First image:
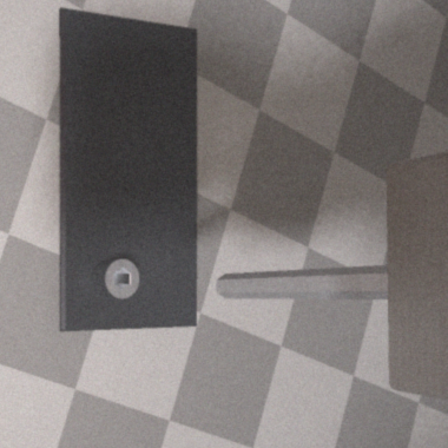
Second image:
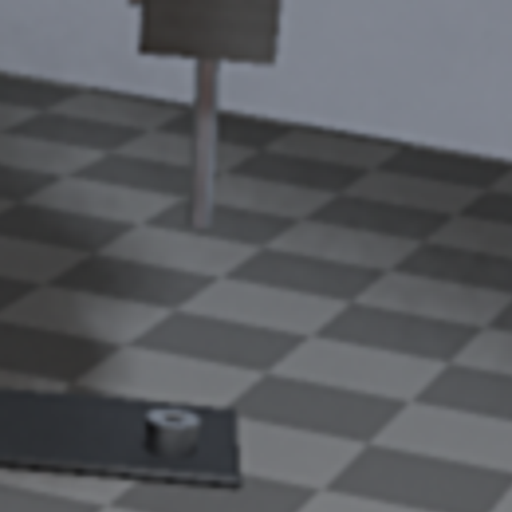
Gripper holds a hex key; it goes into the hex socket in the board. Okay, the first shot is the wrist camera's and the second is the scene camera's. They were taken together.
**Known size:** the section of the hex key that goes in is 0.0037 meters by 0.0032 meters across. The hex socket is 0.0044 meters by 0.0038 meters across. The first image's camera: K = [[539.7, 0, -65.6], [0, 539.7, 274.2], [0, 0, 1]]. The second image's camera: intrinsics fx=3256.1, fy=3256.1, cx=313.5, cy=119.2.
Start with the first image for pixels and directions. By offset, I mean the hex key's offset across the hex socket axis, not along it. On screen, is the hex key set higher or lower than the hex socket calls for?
lower
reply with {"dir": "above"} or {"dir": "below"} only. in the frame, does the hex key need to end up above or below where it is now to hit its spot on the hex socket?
{"dir": "above"}
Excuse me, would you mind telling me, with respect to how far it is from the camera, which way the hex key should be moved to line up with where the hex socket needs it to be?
Farther from the camera
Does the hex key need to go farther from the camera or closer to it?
Farther from the camera, by 7.2 mm.
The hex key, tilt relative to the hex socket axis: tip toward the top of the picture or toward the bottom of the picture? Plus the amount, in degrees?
Down, 3°
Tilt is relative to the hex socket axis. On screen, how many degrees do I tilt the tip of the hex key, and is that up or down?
3°, up
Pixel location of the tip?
x=224, y=286
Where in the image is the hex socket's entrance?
x=122, y=278
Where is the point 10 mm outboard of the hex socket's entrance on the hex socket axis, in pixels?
x=154, y=279
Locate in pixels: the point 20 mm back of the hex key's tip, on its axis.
x=368, y=282
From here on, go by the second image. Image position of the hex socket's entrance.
x=173, y=417
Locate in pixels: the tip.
x=198, y=226
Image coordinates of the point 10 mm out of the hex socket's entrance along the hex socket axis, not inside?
x=179, y=358
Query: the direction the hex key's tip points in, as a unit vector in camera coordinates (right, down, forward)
[-0.06, 0.97, 0.22]
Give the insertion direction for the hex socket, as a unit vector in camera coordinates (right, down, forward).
[-0.11, 0.97, 0.22]
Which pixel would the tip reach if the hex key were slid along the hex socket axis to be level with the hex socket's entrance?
x=177, y=432
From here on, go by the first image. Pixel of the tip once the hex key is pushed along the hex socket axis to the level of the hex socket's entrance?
x=92, y=282
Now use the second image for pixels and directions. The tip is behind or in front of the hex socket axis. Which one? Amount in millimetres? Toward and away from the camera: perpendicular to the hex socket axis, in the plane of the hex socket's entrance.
In front, 7.2 mm
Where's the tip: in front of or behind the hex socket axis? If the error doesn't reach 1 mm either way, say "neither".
In front
